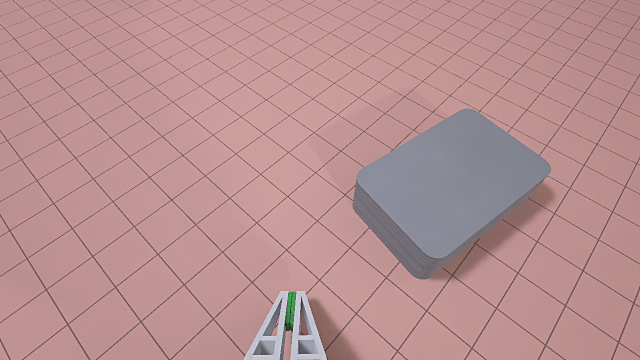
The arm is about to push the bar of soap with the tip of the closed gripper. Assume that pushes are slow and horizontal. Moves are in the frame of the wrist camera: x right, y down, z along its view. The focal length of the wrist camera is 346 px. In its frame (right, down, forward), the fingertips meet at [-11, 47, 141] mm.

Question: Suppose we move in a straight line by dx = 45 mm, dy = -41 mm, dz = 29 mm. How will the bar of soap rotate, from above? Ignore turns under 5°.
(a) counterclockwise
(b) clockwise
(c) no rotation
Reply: b
